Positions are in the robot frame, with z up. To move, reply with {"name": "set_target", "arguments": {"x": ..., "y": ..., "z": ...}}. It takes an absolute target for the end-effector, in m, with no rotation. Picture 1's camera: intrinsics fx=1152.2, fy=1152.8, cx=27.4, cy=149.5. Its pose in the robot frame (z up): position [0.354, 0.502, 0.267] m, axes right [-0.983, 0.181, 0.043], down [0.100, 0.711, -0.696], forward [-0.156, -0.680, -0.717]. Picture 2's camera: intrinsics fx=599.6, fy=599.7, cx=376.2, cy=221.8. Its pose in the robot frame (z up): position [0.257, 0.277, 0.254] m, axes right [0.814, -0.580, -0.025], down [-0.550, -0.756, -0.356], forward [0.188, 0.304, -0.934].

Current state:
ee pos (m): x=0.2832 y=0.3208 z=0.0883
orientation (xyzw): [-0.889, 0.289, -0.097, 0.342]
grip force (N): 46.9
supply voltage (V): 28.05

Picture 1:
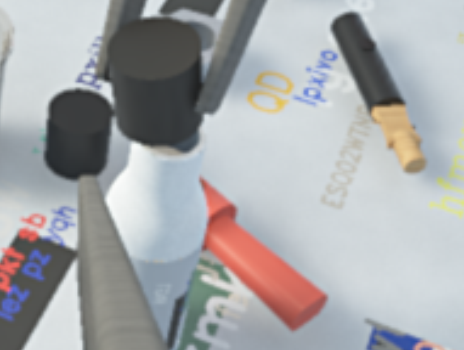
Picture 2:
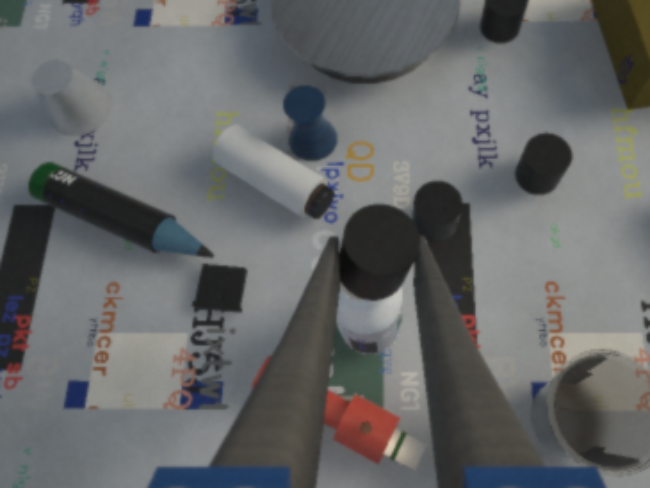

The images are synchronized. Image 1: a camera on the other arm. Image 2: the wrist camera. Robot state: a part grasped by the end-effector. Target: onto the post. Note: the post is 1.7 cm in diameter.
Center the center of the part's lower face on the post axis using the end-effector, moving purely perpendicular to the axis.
{"name": "set_target", "arguments": {"x": 0.2804, "y": 0.3226, "z": 0.0883}}
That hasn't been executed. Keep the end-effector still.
{"name": "set_target", "arguments": {"x": 0.2832, "y": 0.3208, "z": 0.0883}}
